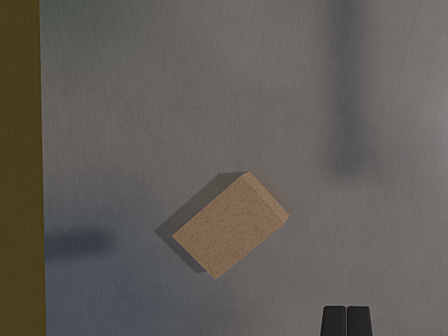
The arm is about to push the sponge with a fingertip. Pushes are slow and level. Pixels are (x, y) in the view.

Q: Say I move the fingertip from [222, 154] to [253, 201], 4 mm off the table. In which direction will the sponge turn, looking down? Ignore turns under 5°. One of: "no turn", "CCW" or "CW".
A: CW
